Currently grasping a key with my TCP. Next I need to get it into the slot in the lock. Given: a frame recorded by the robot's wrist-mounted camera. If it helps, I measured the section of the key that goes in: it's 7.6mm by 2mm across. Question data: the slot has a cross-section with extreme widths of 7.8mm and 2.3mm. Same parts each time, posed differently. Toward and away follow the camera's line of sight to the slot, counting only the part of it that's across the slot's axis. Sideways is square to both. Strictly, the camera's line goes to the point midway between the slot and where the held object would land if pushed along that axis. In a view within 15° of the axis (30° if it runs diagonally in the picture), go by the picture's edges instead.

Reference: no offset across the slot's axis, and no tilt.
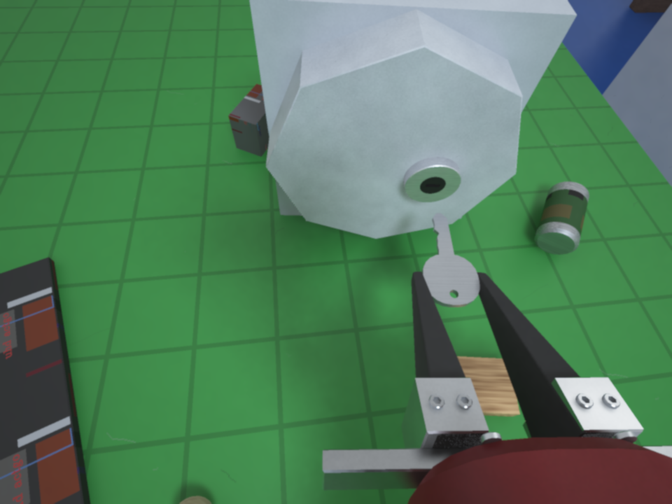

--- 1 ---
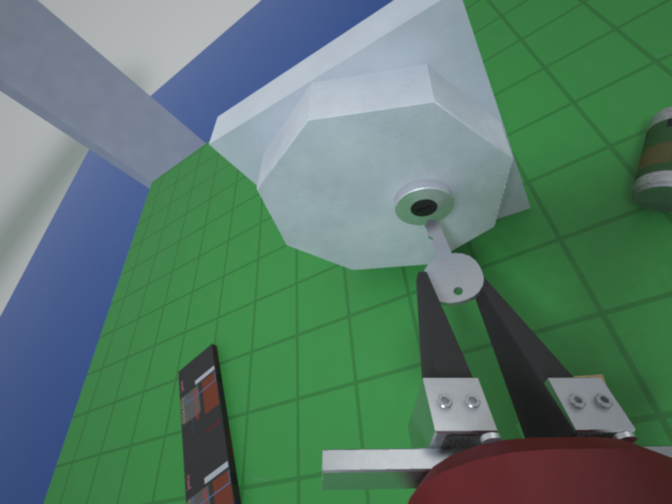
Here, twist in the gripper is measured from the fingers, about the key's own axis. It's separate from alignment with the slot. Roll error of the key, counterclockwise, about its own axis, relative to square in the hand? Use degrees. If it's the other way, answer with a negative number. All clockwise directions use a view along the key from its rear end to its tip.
22
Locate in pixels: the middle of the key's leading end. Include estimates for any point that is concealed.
(429, 221)
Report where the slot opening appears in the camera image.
(423, 208)
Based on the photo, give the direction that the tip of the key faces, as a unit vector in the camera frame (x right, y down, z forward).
[-0.13, -0.76, 0.64]

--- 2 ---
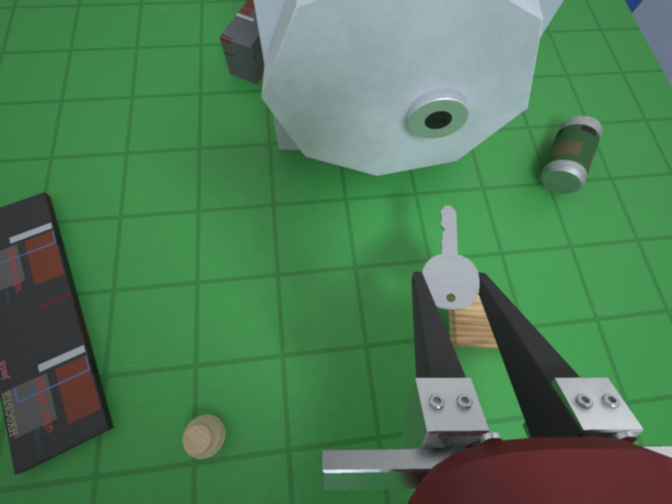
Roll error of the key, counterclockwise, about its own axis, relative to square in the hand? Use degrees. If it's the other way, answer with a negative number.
9
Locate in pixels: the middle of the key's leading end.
(447, 206)
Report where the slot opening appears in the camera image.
(438, 120)
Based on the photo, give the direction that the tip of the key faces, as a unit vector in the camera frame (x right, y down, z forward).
[0.05, -0.96, 0.27]

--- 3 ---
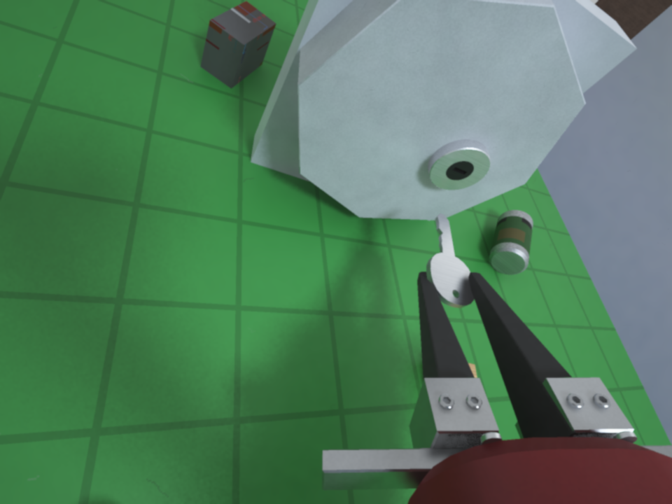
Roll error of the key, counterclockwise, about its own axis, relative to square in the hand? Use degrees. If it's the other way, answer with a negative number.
-24
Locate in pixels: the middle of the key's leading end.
(440, 215)
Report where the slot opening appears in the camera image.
(459, 170)
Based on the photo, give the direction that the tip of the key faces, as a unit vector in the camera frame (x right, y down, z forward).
[0.02, -0.85, 0.53]

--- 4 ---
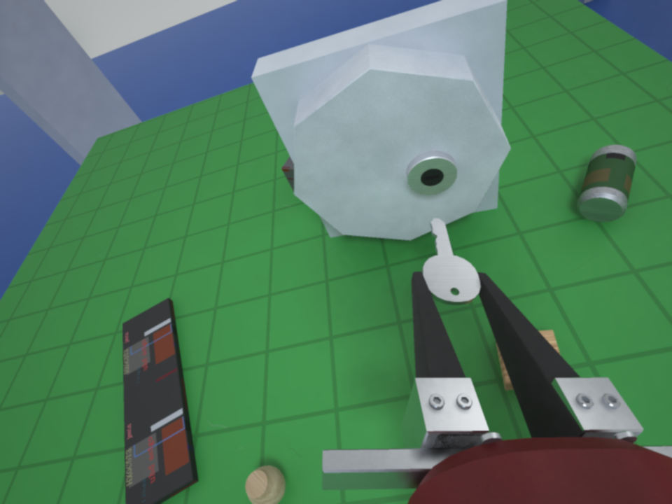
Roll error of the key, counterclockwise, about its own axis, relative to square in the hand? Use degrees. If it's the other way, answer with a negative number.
0
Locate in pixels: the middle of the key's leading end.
(435, 219)
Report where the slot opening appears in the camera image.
(432, 177)
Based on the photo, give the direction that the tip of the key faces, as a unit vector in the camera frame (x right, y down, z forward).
[-0.02, -0.78, 0.62]
